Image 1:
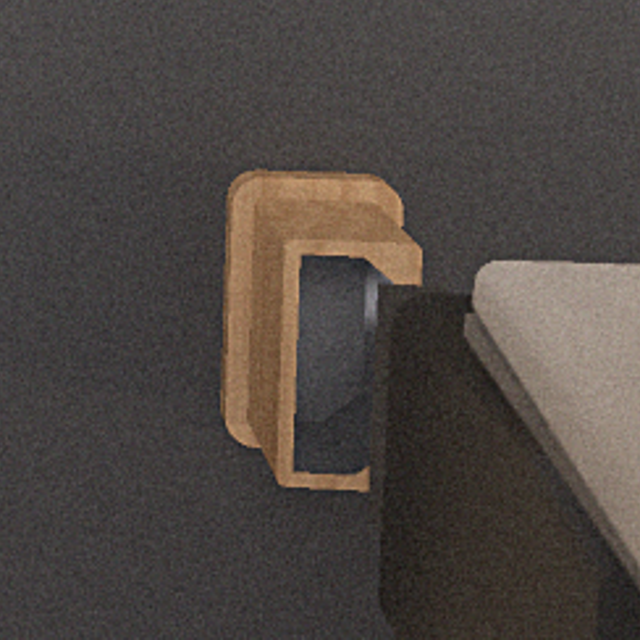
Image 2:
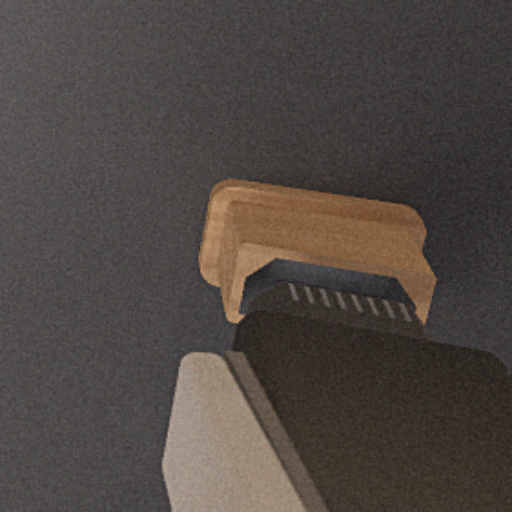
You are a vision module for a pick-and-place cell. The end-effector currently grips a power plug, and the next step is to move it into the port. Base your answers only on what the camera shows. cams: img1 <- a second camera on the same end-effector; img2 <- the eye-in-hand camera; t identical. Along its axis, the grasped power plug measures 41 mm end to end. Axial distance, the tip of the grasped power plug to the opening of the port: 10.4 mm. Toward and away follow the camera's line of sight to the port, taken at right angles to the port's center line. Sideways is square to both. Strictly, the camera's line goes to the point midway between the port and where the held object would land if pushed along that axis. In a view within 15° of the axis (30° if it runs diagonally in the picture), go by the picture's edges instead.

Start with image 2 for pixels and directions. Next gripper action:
Shift the power plug 3 mm farther from the camera. Then guide it straight in.
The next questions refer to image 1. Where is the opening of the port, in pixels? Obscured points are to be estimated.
[348, 366]
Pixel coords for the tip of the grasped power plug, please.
[425, 400]
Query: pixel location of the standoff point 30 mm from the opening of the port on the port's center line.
[475, 547]
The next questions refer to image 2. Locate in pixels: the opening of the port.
[328, 298]
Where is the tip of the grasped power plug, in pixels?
[336, 322]
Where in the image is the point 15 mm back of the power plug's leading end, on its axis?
[369, 405]
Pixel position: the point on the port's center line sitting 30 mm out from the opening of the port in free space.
[393, 464]
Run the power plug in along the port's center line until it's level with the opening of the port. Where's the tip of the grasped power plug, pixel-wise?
[318, 275]
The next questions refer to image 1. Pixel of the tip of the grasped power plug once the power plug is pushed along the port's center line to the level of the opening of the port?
[385, 349]
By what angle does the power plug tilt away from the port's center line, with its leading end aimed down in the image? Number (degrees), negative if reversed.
0
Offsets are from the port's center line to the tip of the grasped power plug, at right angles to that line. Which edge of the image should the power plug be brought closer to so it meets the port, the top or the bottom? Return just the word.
bottom
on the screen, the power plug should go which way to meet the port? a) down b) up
a
